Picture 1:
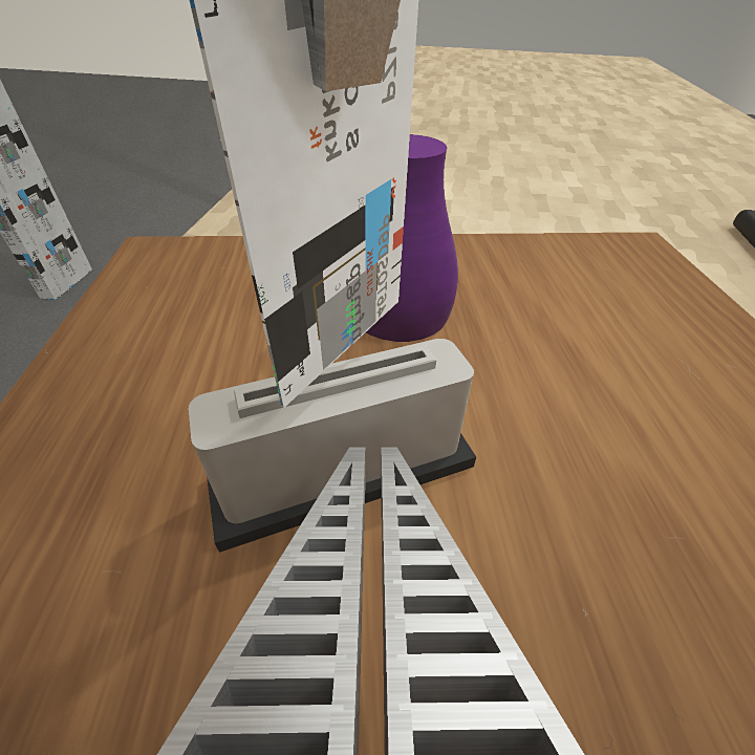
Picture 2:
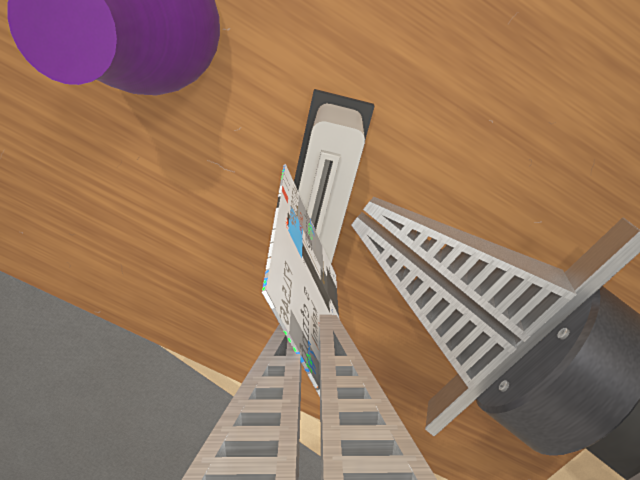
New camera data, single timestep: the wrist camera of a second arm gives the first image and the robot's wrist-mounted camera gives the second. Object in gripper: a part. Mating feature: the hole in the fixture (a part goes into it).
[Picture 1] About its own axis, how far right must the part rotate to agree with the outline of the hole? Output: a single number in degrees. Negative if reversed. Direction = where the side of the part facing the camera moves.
-35
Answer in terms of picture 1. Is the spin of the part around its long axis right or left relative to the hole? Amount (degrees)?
35° right
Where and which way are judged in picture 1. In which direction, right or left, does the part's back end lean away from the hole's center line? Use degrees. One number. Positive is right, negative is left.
0
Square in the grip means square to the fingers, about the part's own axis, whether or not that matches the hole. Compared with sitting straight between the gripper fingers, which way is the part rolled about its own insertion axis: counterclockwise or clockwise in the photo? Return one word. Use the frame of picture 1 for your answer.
counterclockwise
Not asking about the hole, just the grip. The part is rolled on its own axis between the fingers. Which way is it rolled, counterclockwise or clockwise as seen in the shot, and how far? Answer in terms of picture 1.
Counterclockwise, 22°
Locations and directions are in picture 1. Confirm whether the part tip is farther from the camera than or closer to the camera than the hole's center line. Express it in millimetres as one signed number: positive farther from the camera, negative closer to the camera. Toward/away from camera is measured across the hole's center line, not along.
+2.1
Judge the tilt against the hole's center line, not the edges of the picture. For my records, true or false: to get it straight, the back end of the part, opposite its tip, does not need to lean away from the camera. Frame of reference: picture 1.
False
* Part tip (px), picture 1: (346, 348)
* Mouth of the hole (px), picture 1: (339, 374)
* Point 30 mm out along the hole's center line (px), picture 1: (333, 288)
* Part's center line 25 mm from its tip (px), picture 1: (343, 276)
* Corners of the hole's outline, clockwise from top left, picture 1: (243, 393), (422, 350), (426, 356), (244, 401)
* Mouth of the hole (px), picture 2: (313, 222)
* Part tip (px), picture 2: (311, 223)
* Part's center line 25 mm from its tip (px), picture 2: (311, 253)
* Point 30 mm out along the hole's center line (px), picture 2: (308, 255)
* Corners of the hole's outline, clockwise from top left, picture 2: (325, 159), (333, 161), (303, 278), (296, 276)
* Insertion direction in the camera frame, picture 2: [0.04, -0.43, 0.90]
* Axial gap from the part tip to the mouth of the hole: 8.2 mm
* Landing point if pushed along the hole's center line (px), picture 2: (312, 215)
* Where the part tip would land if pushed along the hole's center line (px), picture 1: (347, 368)
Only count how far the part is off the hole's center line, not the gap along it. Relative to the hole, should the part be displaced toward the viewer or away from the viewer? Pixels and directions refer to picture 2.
Away from the viewer
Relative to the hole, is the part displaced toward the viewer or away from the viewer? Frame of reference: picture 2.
Toward the viewer
